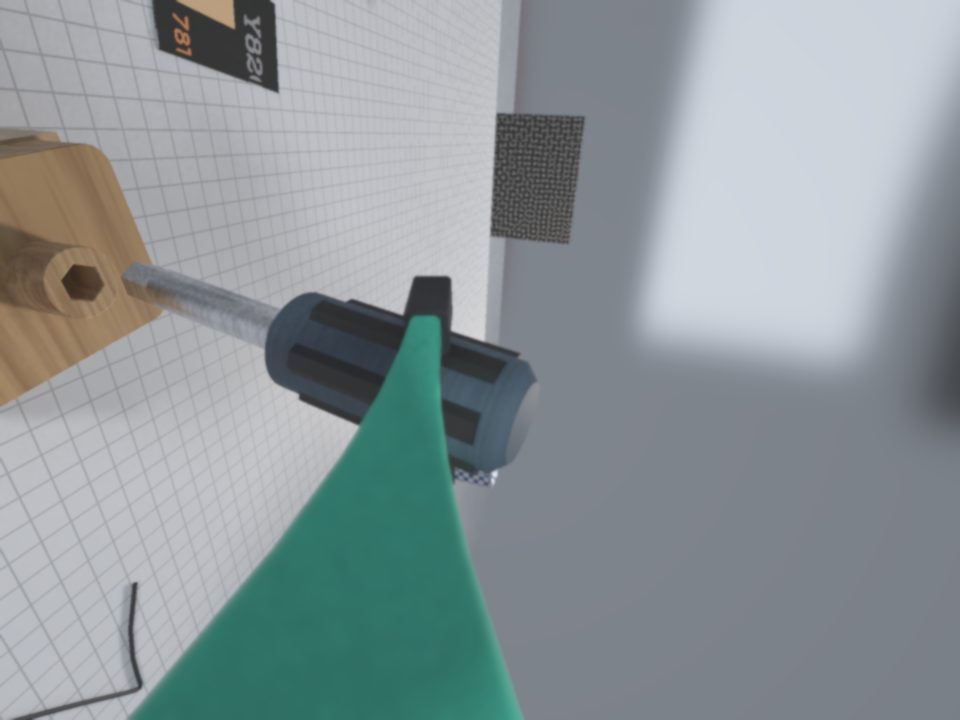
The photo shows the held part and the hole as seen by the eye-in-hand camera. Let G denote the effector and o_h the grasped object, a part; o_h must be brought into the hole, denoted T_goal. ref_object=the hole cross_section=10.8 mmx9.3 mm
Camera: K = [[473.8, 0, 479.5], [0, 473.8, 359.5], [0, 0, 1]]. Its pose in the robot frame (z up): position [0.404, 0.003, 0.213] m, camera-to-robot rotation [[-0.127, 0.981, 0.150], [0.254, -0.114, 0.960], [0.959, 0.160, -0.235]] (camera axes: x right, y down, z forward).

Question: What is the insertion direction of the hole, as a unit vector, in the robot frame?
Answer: [0.00, 0.00, -1.00]
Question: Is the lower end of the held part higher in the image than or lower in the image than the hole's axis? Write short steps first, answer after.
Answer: Tip at (139, 279), hole at (83, 282)
Gap along the axis ≈ 19.5 mm
Pushed straight in, it lands at (81, 270)
Its miss has a component of 12.2 px up in the image
Scale that way ≈ 3.75 px/mm
Offset = 12.2 / 3.75 = 3.3 mm
Answer: Higher
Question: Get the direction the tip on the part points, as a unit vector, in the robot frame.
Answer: [-0.14, 0.11, -0.98]
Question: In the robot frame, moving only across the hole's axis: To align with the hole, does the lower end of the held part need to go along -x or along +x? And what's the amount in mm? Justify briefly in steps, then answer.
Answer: Move down in the image ≈ 3.3 mm, along [0.99, -0.11, 0.00]
Move farther from the camera ≈ 0.9 mm, along [0.11, 0.99, 0.00]
x: 3.3 × 0.99 + 0.9 × 0.11 = 3.4 mm
Answer: +x, 3.4 mm
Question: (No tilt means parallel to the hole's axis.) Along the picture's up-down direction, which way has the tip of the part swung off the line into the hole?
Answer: Upward
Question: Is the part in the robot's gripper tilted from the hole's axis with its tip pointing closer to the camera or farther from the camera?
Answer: Farther
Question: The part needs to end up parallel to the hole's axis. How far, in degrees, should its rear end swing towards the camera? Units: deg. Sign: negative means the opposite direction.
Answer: -6
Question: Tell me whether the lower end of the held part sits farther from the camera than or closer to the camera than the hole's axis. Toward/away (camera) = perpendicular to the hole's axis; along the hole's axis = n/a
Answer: Closer
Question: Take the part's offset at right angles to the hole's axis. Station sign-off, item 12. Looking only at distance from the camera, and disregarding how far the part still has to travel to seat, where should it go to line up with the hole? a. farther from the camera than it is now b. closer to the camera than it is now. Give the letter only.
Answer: a
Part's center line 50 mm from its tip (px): (289, 335)
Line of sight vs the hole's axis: 36 deg
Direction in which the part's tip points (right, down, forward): [-0.90, -0.31, 0.32]
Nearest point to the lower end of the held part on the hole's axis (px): (141, 292)
